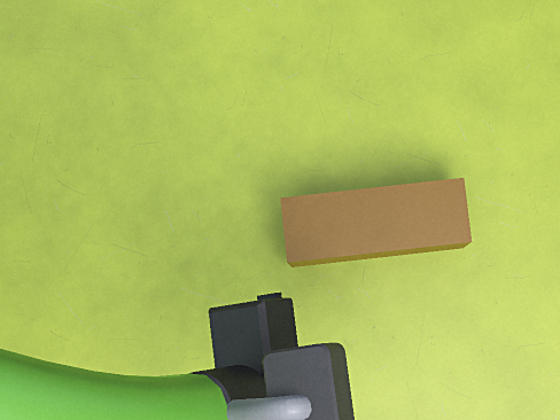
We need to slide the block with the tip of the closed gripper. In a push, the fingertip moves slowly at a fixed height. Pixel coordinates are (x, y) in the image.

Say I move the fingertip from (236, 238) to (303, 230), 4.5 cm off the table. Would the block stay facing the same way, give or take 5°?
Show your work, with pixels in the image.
In the image, it goes mostly right.
The center of mass is at (375, 224).
The push's line passes through the center of mass.
Pushing right, through the center of mass, slides it with almost no turn.
Answer: Yes
